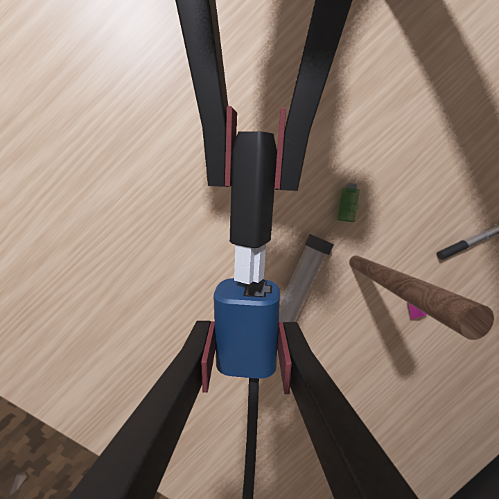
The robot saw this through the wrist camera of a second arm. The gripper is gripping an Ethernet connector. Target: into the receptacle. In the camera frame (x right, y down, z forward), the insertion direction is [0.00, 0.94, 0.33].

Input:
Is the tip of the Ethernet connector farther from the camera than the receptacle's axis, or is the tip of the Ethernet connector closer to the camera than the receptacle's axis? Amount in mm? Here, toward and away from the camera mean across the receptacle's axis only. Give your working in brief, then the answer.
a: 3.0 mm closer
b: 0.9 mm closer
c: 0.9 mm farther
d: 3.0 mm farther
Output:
Tip at (248, 277), receptacle at (255, 288)
Gap along the axis ≈ 3.1 mm
Pushed straight in, it lands at (248, 284)
Its miss has a component of 3.4 px farther from the camera
Scale that way ≈ 1.15 px/mm
Offset = 3.4 / 1.15 = 3.0 mm
Answer: d
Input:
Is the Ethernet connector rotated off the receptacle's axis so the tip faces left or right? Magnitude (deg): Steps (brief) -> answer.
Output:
Tip at (248, 277)
50 mm back along its center line: (255, 145)
If it were straight, that would be at (249, 145)
The difference has a component of 5.6 px right
At about 2.9 px/mm, that's 5.6 / 2.9 = 1.9 mm
Its rear end leans asin(1.9 / 50) = 2° that way, so its tip points left
Answer: 2° left
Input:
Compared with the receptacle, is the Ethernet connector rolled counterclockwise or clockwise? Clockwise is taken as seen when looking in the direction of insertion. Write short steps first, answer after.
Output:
Across its tip, its midline runs from (239, 275) to (258, 280)
Matched to the receptacle, that would run from (237, 276) to (259, 278)
So it's rolled about 23° clockwise
Answer: Clockwise
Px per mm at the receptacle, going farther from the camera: 1.2
